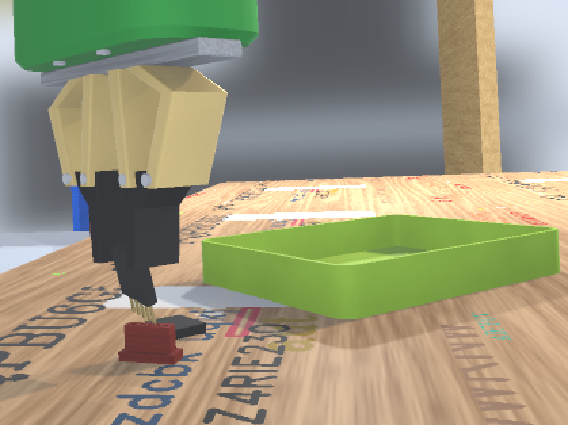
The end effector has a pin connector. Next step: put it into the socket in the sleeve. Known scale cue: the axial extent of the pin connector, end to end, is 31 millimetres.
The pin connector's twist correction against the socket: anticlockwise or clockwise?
The twist correction is anticlockwise.

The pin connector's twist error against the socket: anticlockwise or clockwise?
The twist error is clockwise.

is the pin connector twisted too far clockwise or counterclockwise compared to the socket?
clockwise

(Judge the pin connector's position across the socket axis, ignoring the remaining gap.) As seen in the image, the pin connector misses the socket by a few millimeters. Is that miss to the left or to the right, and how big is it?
To the left, 2 mm

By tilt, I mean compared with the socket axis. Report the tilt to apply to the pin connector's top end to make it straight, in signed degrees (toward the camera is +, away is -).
-18°

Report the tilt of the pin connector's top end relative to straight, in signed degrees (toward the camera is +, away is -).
+18°

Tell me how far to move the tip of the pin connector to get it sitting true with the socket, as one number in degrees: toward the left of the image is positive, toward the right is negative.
10°

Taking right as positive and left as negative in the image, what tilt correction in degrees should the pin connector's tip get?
-10°

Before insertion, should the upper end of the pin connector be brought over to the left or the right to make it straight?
right

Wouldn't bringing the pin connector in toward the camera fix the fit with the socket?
Yes
